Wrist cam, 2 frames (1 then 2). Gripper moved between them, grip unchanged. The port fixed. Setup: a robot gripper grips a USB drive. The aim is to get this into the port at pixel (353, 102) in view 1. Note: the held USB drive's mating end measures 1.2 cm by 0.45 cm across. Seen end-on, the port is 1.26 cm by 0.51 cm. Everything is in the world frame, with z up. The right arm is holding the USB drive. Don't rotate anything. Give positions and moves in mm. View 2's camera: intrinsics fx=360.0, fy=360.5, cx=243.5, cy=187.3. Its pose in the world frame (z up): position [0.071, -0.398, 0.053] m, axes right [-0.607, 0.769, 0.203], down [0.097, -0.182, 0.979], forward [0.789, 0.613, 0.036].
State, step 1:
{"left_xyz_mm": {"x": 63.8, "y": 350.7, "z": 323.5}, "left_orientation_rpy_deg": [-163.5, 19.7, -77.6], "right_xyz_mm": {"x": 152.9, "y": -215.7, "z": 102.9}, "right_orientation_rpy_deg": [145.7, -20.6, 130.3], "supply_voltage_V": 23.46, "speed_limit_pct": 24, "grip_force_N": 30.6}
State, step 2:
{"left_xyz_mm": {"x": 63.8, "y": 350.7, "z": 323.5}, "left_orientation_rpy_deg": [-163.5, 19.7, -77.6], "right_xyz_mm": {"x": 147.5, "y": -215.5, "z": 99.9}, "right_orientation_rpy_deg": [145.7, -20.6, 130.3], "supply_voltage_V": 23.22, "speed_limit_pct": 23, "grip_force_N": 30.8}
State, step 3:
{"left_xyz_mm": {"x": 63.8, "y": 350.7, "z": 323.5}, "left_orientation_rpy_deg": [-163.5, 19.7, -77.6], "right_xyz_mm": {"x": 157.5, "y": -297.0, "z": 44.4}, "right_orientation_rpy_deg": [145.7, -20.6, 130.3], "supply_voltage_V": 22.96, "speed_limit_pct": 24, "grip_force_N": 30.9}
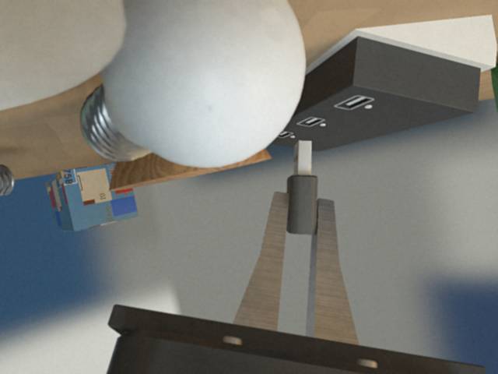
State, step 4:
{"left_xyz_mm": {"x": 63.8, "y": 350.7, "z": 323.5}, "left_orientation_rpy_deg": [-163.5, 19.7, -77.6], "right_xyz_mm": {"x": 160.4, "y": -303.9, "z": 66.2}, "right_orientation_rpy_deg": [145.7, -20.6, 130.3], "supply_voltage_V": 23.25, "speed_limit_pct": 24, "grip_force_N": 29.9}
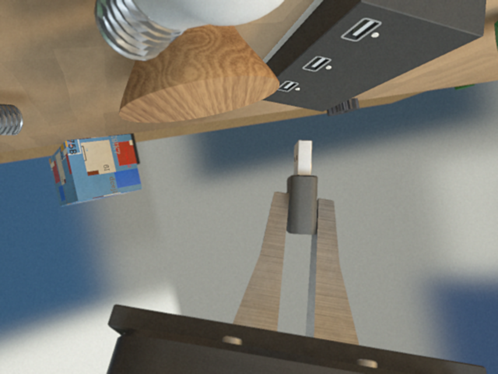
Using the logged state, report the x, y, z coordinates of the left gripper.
{"x": 63.8, "y": 350.7, "z": 323.5}
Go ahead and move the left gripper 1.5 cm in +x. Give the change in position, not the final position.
{"x": 15.0, "y": 0.0, "z": 0.0}
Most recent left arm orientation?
[-163.5, 19.7, -77.6]
